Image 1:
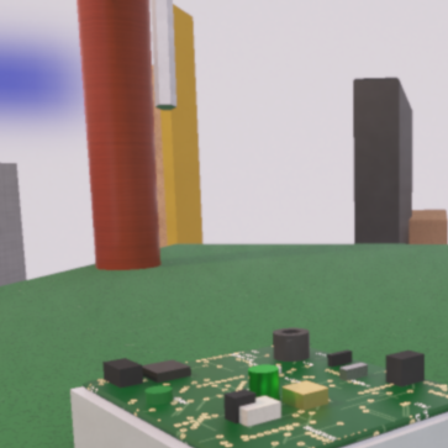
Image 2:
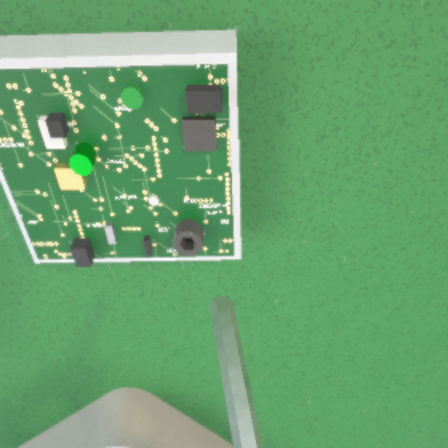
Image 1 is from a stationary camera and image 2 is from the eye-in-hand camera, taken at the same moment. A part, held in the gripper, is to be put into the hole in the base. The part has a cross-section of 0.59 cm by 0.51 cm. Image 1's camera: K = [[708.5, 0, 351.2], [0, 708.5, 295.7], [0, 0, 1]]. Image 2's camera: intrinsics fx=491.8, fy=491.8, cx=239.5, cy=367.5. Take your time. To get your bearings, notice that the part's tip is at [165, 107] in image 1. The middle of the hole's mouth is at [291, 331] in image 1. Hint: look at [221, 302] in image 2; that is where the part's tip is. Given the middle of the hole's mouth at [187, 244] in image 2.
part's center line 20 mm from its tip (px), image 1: [163, 37]
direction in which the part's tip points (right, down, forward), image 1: [0.04, 1.00, -0.02]
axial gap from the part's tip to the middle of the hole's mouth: 66.7 mm
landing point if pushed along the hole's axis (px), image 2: [226, 168]
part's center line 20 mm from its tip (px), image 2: [233, 366]
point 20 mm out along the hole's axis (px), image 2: [184, 277]
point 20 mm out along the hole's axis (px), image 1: [289, 267]
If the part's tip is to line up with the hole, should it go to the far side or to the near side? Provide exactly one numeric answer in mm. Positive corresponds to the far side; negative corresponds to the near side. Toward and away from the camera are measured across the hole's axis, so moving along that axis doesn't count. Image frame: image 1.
+2.3
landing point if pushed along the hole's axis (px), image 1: [177, 338]
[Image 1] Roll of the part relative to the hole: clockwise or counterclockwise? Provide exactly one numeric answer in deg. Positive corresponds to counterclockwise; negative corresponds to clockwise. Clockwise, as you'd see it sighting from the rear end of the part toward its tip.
-1
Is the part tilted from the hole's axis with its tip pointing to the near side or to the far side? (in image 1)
near side
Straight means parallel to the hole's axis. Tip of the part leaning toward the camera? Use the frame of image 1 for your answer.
Yes
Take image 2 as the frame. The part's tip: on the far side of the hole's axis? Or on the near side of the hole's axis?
near side
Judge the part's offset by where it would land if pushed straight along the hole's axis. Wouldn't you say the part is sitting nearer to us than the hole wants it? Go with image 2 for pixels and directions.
Yes
